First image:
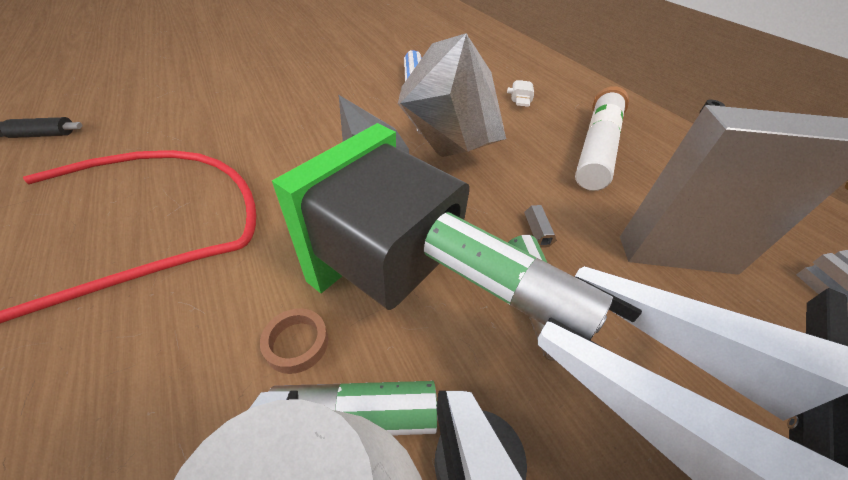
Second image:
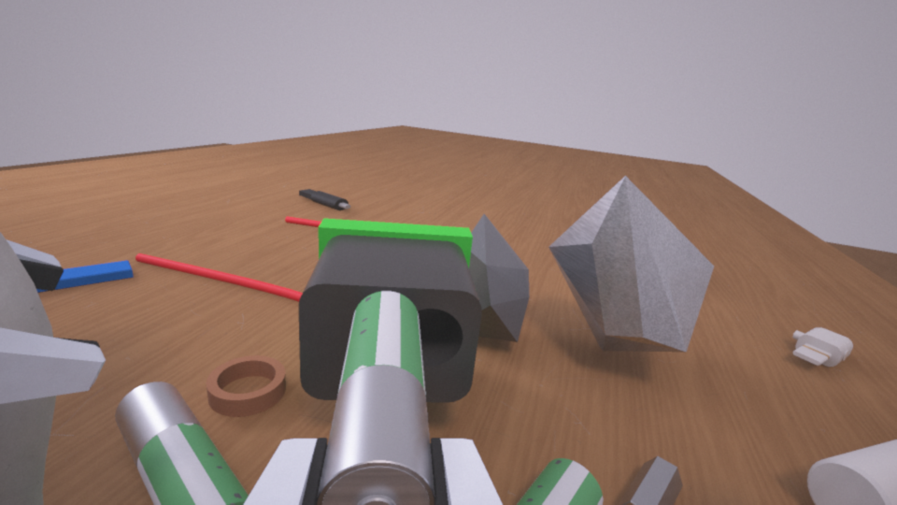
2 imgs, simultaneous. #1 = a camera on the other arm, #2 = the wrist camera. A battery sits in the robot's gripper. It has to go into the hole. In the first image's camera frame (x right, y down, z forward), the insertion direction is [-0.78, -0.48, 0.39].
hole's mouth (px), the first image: (446, 225)
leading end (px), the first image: (438, 234)
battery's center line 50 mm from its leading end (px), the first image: (545, 293)
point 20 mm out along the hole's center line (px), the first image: (481, 245)
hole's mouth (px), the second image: (429, 338)
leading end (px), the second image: (386, 320)
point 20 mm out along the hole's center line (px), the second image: (432, 373)
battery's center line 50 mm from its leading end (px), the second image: (380, 429)
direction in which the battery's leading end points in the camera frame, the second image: [-0.11, -0.33, 0.94]
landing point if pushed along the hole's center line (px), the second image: (387, 312)
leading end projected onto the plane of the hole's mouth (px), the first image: (428, 228)
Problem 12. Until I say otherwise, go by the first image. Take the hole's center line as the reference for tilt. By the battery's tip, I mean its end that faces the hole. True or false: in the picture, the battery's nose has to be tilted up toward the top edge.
True
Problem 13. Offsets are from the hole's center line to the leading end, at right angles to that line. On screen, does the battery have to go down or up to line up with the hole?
Up
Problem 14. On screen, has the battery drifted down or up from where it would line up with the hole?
Down
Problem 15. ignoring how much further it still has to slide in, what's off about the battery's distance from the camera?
it's too close
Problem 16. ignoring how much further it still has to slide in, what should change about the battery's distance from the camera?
make it farther
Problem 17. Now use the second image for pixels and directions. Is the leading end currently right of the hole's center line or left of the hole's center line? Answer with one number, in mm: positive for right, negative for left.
-14.4
